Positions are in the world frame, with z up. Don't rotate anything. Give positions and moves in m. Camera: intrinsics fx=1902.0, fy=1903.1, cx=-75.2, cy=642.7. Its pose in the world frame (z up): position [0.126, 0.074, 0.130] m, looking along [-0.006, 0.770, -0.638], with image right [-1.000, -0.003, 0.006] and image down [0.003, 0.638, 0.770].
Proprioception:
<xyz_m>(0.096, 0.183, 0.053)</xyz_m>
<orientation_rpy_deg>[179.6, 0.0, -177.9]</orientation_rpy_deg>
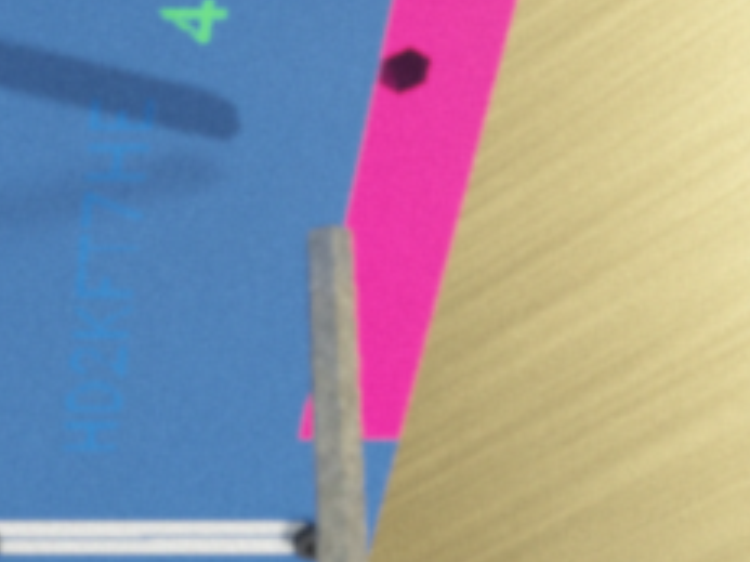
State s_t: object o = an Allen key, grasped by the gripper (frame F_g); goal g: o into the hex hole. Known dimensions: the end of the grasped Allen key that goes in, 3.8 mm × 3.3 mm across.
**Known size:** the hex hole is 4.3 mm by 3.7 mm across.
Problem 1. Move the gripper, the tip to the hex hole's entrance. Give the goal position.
(0.091, 0.173, 0.046)
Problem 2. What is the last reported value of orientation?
[179.6, 0.0, -177.9]
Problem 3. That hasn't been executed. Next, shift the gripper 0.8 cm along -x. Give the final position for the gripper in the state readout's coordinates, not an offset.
(0.088, 0.183, 0.053)
